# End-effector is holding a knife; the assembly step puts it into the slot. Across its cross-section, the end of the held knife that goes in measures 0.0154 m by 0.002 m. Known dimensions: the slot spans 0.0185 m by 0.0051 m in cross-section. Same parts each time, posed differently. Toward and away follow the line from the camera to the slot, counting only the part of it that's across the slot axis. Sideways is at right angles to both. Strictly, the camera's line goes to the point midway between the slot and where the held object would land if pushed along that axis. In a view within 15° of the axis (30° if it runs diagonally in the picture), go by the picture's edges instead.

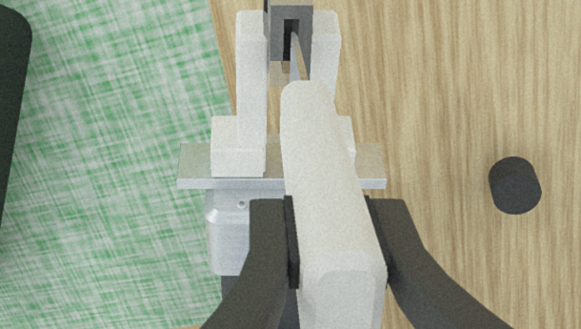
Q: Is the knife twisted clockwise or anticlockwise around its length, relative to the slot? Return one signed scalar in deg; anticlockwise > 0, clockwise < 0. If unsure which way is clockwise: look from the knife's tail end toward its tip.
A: 0
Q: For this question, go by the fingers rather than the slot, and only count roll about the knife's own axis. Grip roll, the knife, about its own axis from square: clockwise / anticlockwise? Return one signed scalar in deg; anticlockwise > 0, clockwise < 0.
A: 0
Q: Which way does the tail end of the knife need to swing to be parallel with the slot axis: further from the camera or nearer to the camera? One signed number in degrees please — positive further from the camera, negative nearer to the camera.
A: 0
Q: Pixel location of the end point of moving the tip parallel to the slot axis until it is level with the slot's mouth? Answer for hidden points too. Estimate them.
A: (290, 47)

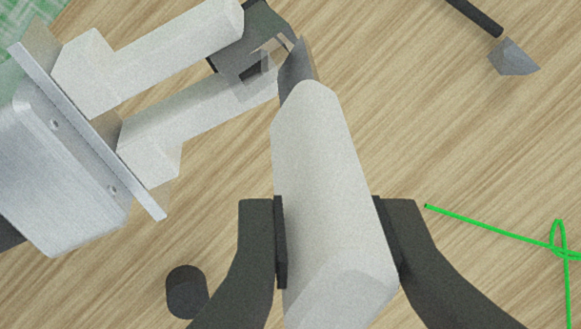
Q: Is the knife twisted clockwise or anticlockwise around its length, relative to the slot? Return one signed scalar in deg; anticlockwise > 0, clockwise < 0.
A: 28
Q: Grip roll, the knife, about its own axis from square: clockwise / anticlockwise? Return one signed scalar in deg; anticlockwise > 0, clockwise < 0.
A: -31
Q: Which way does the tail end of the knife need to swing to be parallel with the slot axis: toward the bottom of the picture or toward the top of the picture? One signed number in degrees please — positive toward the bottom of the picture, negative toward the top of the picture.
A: 2
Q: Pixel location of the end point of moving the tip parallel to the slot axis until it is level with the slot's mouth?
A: (287, 49)

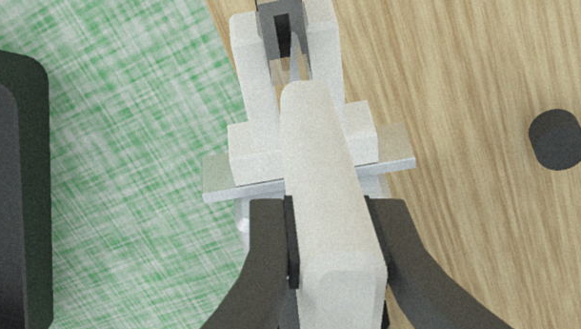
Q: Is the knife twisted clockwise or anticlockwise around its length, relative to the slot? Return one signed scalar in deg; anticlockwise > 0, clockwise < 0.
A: -11
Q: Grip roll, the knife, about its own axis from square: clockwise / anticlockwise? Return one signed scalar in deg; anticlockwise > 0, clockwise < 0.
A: 0
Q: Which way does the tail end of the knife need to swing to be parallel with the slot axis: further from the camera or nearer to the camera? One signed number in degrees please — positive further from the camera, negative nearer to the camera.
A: 0
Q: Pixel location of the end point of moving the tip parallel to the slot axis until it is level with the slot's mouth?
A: (291, 51)

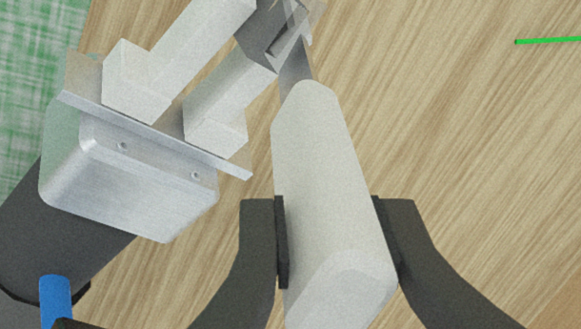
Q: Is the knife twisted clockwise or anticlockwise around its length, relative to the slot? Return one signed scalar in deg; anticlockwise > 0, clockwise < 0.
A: 7
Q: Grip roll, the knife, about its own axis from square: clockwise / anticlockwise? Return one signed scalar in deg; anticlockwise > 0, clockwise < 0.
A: -28
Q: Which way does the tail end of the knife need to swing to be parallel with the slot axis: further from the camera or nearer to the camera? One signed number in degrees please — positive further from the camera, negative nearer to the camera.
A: 18
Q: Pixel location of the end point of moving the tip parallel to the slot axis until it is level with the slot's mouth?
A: (286, 47)

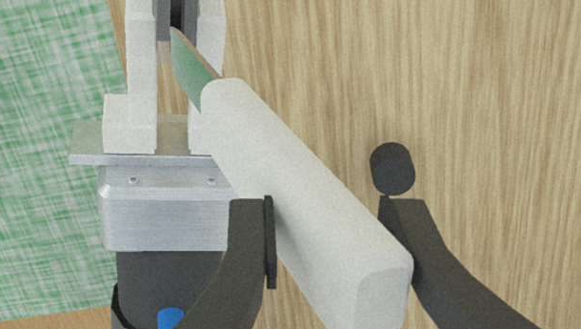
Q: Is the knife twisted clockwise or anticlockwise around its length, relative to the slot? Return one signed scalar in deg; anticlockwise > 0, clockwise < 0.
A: 4
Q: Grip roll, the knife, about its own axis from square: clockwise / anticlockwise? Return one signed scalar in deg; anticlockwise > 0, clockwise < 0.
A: 0
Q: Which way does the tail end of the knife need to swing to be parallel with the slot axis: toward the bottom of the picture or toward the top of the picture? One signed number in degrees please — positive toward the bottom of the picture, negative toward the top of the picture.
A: -1
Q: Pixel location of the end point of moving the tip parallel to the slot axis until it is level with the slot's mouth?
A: (170, 26)

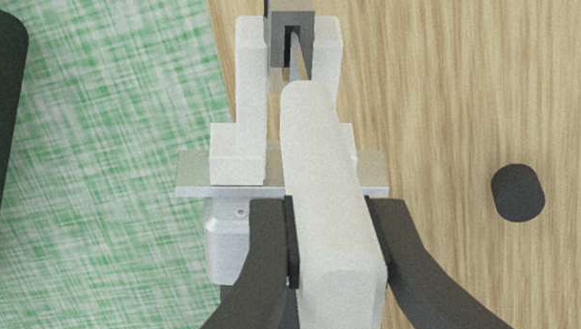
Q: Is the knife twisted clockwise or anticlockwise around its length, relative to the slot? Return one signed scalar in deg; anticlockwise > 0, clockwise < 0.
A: 0
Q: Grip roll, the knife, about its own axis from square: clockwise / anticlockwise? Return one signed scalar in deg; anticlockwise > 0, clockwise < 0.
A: 0
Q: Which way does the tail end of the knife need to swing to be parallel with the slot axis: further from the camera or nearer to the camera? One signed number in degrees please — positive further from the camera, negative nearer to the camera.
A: 0
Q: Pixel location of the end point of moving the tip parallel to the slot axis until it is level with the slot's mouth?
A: (291, 52)

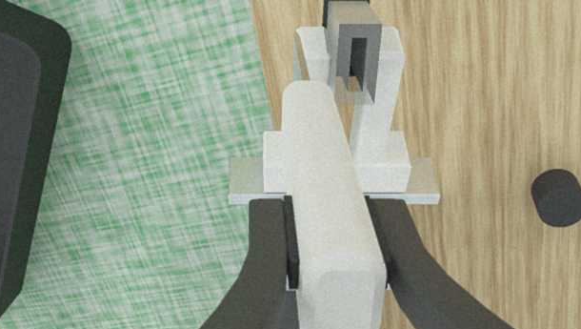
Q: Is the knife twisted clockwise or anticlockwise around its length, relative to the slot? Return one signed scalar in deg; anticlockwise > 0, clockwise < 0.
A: 0
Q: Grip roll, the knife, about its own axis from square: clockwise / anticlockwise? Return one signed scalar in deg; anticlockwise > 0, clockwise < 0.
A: 0
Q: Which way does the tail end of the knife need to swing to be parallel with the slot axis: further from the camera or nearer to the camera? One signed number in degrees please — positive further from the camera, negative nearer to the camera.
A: 0
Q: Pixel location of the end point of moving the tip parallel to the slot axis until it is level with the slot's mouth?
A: (294, 51)

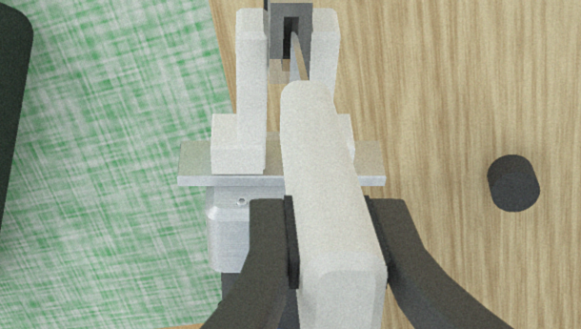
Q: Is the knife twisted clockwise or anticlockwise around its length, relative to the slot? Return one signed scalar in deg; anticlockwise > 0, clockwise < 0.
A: 0
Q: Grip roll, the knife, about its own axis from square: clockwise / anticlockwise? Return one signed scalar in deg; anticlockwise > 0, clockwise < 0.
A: 0
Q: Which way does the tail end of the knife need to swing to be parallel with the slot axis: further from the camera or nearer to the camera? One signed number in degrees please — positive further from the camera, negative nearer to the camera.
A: 0
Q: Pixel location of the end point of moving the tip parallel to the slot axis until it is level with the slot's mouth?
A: (290, 45)
